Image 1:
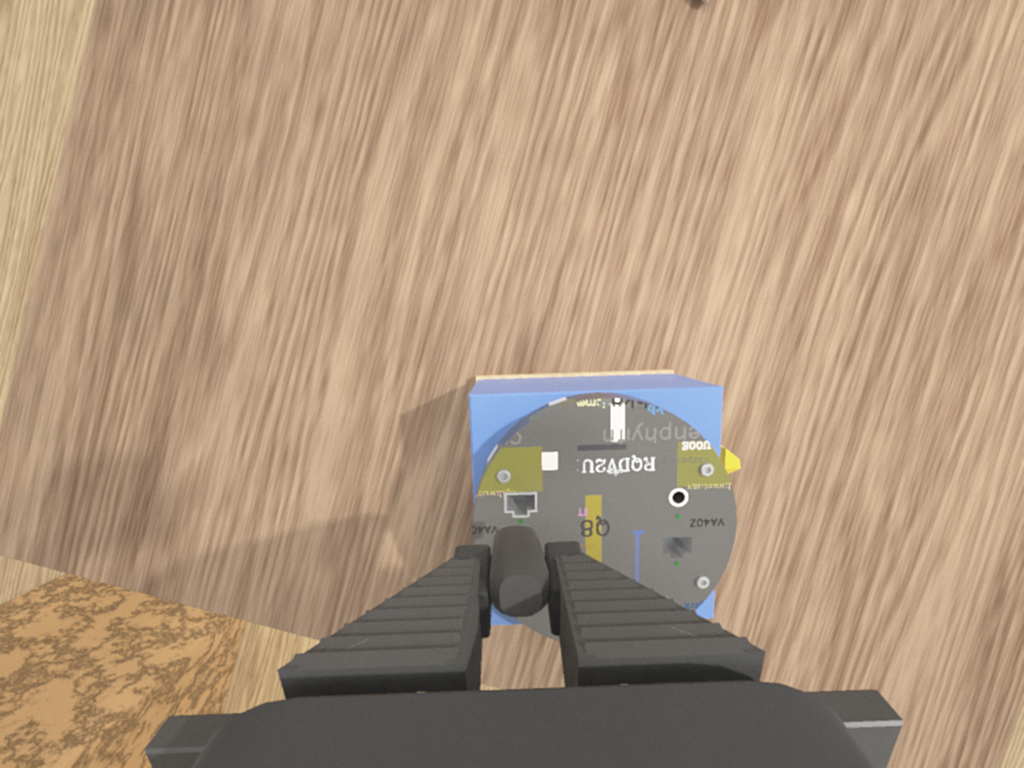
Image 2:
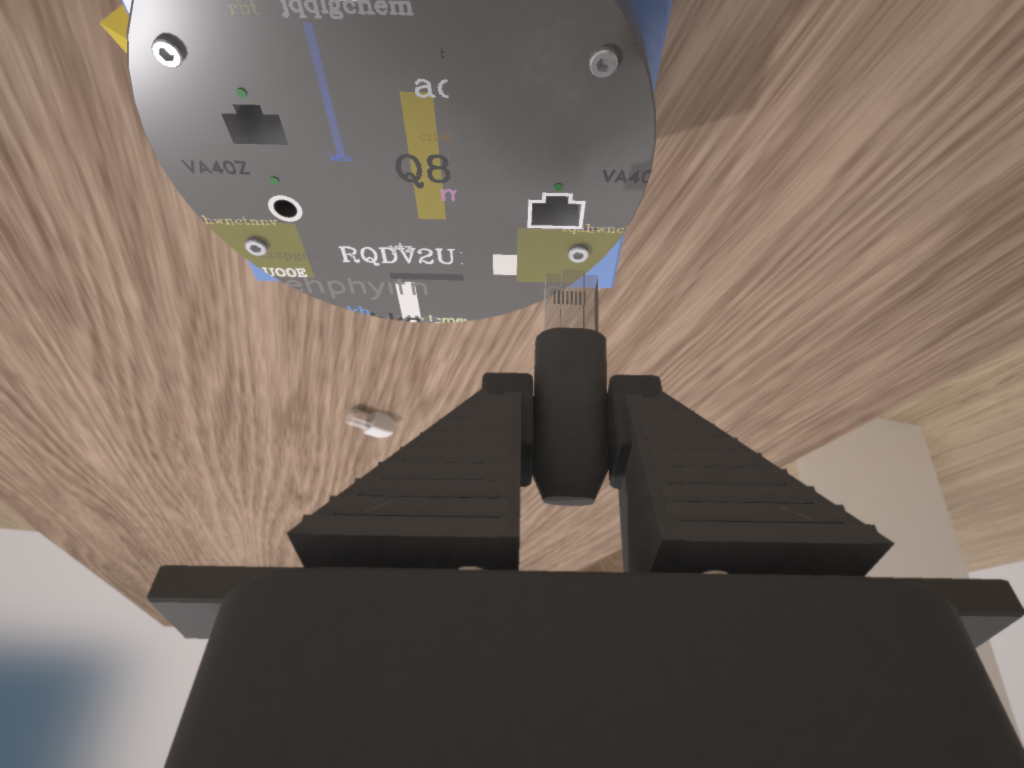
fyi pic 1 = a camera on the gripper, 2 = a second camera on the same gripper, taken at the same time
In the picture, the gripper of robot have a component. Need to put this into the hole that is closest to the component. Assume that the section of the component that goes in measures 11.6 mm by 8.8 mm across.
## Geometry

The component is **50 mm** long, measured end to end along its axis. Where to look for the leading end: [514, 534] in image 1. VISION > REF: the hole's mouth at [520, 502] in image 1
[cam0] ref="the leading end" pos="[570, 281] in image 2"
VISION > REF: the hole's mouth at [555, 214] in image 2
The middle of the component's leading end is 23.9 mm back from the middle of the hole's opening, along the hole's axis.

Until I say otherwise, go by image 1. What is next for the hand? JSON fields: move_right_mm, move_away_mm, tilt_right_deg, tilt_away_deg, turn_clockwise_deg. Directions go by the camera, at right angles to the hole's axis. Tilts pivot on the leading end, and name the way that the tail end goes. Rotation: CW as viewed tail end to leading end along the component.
{"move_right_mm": 2.9, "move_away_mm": -1.3, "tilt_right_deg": -1, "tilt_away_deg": 13, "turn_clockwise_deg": 0}
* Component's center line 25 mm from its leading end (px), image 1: [517, 558]
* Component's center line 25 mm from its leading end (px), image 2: [569, 384]
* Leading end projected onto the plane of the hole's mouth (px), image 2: [567, 210]
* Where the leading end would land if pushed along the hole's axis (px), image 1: [514, 505]
